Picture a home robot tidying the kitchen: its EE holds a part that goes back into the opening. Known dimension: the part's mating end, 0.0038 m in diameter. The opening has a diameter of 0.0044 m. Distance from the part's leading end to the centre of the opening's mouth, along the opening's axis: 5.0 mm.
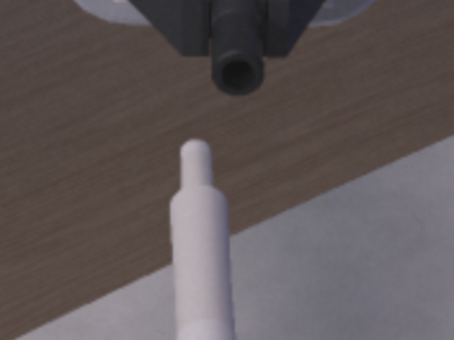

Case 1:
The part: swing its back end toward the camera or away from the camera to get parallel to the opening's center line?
toward
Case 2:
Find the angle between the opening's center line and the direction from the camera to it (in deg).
27.2°
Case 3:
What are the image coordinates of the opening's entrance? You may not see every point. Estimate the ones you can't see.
(238, 75)
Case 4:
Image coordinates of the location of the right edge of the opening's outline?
(255, 74)
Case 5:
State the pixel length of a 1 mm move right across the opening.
7.7
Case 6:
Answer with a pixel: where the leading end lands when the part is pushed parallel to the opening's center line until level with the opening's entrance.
(196, 131)
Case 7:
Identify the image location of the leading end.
(195, 151)
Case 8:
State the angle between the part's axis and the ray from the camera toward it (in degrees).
34.2°
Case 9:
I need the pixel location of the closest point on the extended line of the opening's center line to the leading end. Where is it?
(239, 93)
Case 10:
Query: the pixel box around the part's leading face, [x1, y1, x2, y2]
[181, 139, 210, 163]
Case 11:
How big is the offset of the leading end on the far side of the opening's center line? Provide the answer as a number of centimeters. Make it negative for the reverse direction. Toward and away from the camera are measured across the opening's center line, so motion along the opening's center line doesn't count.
0.85
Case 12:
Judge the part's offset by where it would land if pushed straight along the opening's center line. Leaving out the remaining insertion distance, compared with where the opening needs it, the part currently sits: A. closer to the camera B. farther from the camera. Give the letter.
B
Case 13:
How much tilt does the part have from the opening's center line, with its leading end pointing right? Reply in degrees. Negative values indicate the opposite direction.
-2.3
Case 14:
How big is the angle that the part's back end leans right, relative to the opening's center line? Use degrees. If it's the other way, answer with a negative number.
2.3
